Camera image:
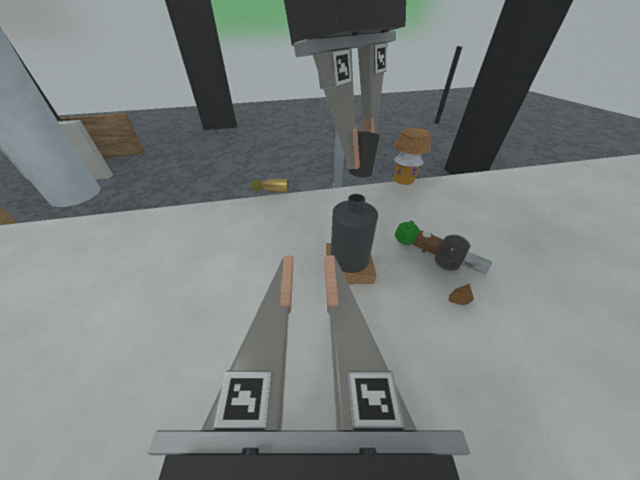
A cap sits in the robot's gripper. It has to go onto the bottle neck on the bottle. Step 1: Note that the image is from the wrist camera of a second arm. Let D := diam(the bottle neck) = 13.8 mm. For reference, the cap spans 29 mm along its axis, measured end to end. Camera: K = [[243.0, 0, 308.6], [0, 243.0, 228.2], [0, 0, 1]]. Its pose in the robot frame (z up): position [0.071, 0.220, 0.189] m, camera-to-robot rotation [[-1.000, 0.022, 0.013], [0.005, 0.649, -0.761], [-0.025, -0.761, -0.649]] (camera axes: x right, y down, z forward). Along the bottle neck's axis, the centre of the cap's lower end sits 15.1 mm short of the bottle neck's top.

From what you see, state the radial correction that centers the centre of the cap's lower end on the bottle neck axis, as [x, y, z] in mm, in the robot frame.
[3.1, 12.9, 0.0]
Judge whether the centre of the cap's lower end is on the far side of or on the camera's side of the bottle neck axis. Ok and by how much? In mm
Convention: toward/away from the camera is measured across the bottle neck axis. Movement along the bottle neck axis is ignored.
far side, 13.3 mm
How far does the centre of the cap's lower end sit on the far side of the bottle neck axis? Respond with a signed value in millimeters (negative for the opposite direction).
13.3
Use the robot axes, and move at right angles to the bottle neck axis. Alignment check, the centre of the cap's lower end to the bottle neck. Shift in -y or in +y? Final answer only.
+y
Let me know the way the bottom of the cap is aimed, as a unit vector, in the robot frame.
[0.07, 0.08, -0.99]
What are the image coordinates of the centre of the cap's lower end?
(360, 172)
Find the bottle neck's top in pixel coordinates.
(356, 198)
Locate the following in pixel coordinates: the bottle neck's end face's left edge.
(348, 197)
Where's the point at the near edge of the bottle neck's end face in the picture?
(356, 202)
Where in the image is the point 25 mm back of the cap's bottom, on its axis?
(365, 140)
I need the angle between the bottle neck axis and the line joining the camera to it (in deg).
57 degrees
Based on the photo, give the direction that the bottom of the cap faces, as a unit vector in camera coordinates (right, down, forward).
[-0.04, 0.81, 0.58]
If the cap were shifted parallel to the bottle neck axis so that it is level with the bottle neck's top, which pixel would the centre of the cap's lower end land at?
(358, 189)
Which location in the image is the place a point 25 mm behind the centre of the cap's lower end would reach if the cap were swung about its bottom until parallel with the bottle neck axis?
(364, 141)
